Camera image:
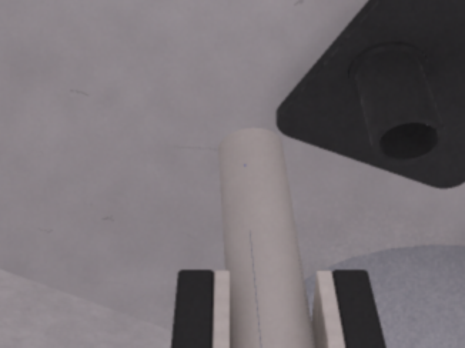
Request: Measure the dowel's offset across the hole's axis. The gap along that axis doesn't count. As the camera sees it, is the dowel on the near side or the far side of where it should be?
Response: the near side
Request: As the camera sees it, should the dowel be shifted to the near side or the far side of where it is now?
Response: the far side
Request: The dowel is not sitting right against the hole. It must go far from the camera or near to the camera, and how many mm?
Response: Far from the camera, by 23.3 mm.
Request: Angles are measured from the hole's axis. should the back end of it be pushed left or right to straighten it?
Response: left
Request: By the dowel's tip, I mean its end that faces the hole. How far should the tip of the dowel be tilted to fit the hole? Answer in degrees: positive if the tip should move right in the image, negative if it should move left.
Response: +3.8°
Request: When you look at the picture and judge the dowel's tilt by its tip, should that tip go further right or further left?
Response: The tip should go further right.
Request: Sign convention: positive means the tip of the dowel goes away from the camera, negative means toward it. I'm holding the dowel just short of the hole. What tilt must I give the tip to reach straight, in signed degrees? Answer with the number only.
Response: 3.1
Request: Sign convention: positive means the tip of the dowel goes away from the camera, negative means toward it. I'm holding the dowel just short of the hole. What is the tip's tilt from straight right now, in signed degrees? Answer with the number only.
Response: -3.1
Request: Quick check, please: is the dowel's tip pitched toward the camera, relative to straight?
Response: Yes
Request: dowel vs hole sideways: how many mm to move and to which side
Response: 34.8 mm, right
